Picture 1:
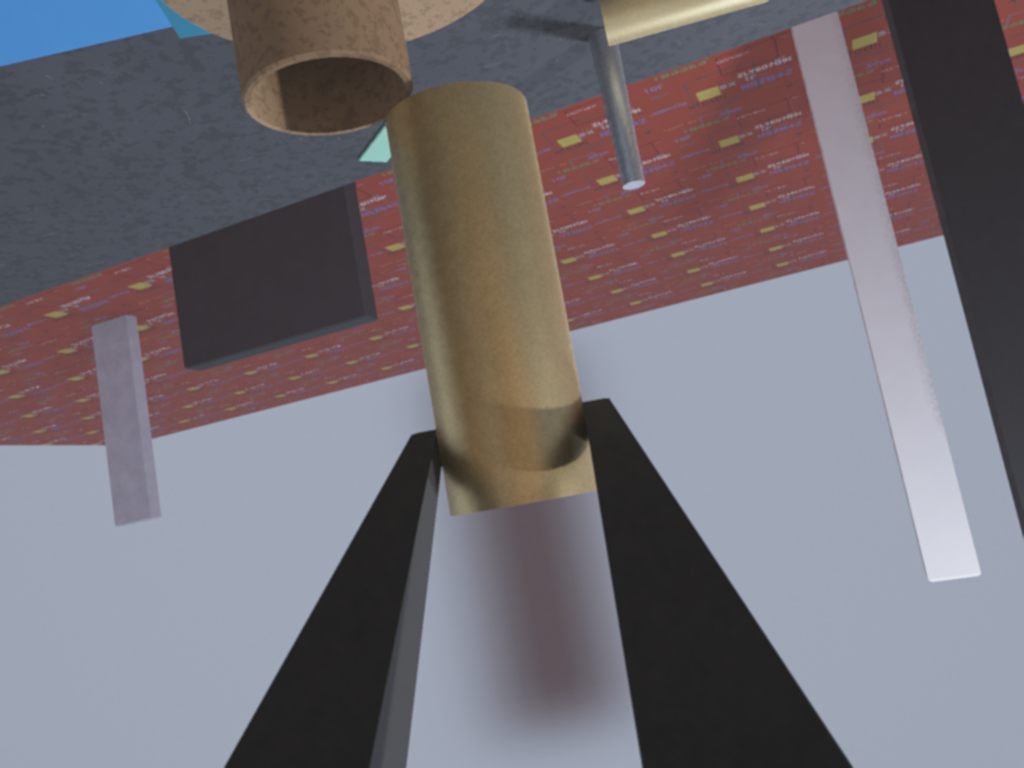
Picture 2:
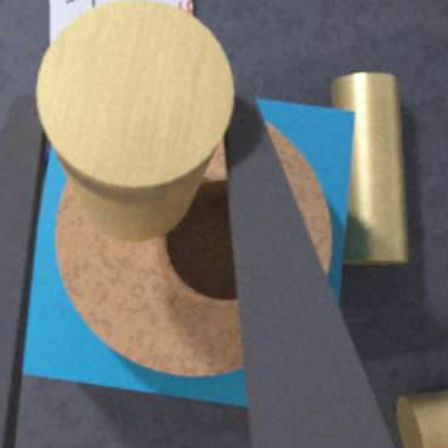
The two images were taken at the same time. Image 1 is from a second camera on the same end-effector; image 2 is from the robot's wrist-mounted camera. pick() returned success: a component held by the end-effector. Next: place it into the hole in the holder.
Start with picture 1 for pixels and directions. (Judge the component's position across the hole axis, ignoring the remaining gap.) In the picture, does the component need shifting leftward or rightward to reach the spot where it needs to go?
It needs shifting leftward.
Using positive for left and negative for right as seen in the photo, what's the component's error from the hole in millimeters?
-22.1 mm
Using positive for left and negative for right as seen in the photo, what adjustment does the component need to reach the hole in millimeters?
+22.1 mm
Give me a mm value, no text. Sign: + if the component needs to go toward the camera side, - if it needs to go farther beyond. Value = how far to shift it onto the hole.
8.9
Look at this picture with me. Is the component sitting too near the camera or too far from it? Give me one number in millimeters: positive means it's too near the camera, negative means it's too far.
-8.9 mm
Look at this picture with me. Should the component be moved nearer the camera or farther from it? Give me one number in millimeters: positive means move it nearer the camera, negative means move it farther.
+8.9 mm
